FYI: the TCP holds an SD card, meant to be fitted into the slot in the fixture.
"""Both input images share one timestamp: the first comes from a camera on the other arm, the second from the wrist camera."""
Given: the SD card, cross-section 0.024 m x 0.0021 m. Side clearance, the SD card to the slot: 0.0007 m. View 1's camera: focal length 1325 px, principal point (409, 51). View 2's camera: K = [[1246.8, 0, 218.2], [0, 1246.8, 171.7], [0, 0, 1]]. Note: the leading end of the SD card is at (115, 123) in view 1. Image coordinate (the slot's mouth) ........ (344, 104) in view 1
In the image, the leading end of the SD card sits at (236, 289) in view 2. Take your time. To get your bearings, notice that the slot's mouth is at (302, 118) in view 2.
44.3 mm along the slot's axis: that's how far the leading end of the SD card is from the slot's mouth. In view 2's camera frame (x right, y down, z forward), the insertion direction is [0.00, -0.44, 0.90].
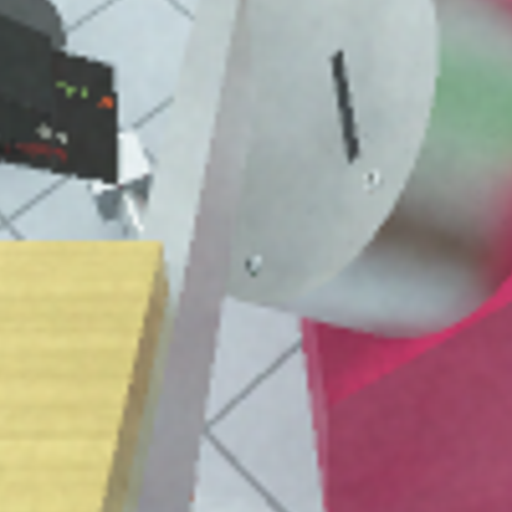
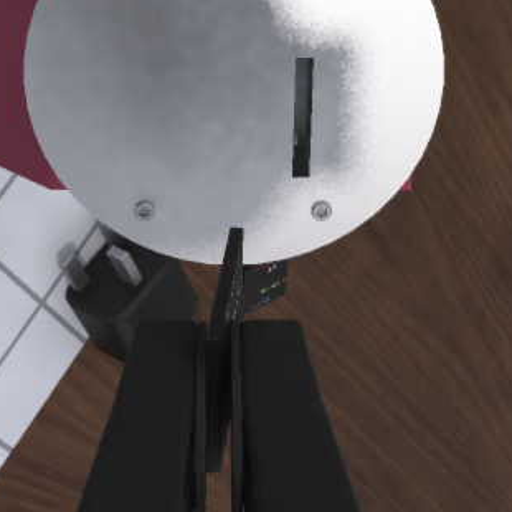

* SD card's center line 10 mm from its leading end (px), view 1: (62, 111)
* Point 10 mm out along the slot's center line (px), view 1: (306, 89)
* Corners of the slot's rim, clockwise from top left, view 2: (295, 57), (313, 57), (309, 177), (292, 177)
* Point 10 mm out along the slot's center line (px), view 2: (305, 140)
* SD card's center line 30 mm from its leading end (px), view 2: (214, 399)
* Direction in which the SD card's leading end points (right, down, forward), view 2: [0.12, -0.45, 0.89]
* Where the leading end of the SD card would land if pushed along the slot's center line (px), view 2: (233, 171)
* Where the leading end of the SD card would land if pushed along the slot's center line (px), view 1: (308, 186)
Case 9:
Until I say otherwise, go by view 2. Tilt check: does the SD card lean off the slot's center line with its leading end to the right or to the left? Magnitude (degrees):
Right, 6.8°
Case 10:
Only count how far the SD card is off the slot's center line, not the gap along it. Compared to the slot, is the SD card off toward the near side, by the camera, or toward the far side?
Toward the far side, 10.2 mm.
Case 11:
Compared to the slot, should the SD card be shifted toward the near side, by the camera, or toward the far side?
Toward the near side, 10.2 mm.
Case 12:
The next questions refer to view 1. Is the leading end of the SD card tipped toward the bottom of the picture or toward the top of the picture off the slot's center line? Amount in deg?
Up, 4.8°
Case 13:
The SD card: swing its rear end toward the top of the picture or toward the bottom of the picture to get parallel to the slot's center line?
Up
